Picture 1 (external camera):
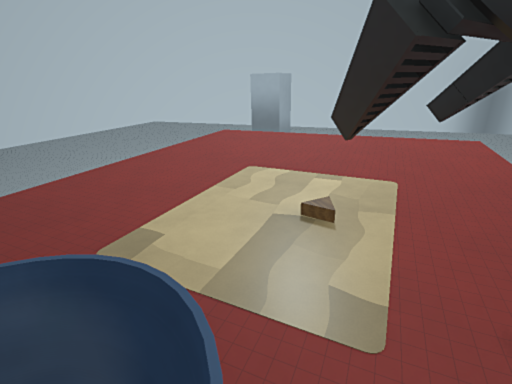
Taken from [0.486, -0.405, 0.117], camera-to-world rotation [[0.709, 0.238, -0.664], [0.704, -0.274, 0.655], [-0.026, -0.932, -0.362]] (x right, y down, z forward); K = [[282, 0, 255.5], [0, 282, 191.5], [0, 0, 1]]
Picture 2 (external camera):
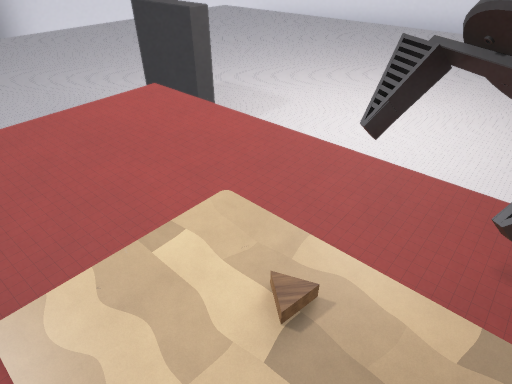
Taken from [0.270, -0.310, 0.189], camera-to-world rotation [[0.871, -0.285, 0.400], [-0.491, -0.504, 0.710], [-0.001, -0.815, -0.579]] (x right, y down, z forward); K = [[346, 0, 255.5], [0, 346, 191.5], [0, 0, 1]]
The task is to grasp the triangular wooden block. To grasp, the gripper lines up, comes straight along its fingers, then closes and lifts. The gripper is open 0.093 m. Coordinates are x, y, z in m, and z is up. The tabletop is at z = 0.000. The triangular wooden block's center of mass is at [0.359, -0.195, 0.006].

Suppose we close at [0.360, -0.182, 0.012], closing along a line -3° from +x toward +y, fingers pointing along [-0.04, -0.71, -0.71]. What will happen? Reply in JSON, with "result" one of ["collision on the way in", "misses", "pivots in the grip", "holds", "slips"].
{"result": "slips"}
